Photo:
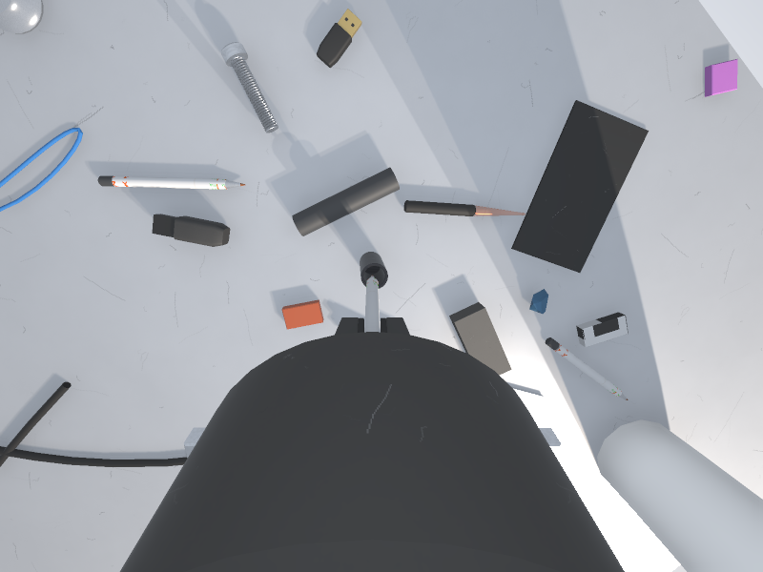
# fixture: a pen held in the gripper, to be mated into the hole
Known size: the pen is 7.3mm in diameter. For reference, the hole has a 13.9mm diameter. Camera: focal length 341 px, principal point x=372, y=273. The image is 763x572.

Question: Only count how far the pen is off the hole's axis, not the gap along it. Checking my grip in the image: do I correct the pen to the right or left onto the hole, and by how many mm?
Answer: Right, 1.4 mm

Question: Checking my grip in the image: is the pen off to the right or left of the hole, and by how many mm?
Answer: Left, 1.4 mm

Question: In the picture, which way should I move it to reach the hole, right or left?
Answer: right

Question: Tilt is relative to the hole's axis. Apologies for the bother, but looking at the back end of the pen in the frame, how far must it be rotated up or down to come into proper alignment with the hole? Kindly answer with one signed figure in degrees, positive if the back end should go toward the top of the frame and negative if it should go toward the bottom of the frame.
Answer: +7°

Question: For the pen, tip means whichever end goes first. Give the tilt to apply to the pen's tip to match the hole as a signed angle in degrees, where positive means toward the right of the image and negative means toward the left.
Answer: -3°

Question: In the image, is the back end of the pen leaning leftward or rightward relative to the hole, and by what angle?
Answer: Leftward, 3°
